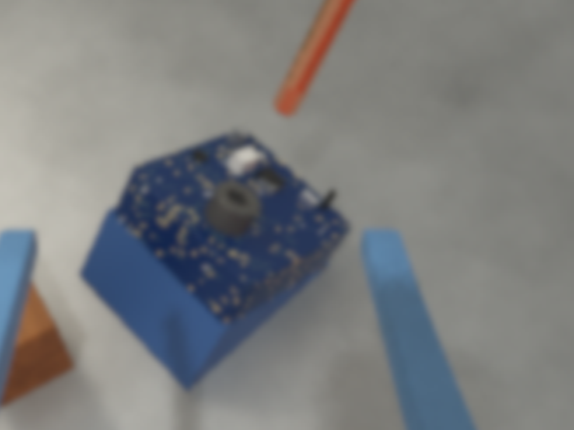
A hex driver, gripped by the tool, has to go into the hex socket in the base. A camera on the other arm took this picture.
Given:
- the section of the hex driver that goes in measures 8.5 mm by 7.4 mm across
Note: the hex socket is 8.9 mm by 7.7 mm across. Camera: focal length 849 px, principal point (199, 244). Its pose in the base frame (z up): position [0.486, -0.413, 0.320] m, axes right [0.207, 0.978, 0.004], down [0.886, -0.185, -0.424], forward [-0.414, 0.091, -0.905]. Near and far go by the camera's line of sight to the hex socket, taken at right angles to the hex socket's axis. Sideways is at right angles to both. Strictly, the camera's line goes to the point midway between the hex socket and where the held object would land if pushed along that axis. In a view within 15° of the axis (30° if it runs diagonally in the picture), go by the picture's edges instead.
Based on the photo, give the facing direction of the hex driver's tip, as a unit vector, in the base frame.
[0.30, -0.42, -0.86]
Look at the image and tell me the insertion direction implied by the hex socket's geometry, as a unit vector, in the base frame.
[0.26, -0.44, -0.86]
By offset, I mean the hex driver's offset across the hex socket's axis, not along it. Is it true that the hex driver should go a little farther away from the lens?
Yes
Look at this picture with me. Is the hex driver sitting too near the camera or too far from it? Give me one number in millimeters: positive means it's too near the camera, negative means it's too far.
+4 mm
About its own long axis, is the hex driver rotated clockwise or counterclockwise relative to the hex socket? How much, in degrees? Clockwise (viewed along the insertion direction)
Hard to tell from this view: somewhere between 29° clockwise and 30° counterclockwise. I'd look again from closer, or from another side.
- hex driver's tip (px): (283, 110)
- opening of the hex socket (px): (239, 196)
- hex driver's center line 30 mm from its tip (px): (324, 29)
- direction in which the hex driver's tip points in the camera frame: [-0.35, 0.71, 0.61]
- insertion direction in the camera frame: [-0.38, 0.68, 0.63]
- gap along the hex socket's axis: 40 mm
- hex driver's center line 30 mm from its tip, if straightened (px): (328, 32)
